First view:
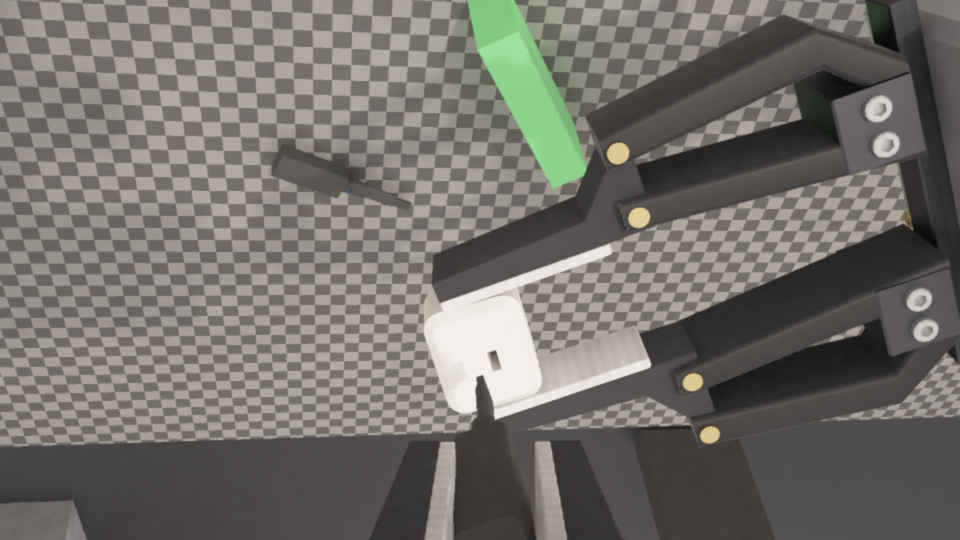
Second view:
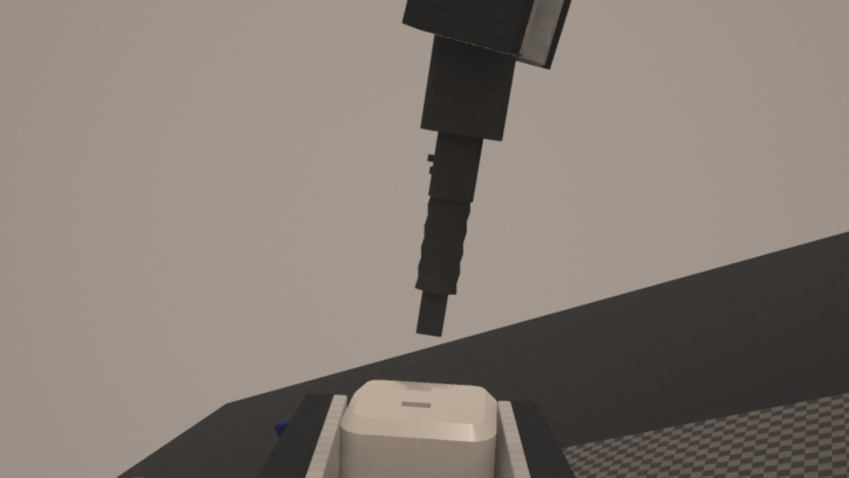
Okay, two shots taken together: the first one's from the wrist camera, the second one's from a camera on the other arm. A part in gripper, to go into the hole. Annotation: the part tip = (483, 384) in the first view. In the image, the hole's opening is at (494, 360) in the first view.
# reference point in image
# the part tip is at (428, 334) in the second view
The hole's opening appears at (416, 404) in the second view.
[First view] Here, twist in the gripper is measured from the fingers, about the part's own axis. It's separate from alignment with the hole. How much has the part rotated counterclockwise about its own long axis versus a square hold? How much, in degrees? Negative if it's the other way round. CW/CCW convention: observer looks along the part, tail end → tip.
+19
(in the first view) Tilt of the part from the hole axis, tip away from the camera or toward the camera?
away
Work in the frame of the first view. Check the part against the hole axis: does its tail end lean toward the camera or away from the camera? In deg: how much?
toward, 7°
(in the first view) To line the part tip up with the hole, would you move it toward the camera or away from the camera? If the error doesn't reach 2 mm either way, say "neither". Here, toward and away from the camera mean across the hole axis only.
neither
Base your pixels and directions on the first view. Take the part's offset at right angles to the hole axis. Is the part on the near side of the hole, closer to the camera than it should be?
Yes
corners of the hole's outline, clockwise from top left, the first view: (486, 352), (496, 349), (502, 369), (492, 371)
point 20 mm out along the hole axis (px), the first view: (500, 405)
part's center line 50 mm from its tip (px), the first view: (493, 500)
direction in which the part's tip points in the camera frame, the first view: [-0.04, -0.26, 0.97]
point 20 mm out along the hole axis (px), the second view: (419, 293)
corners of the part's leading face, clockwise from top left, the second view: (416, 330), (441, 334), (441, 337), (415, 333)
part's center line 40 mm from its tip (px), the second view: (465, 107)
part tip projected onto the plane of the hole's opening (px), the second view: (426, 399)
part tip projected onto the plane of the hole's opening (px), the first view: (480, 358)
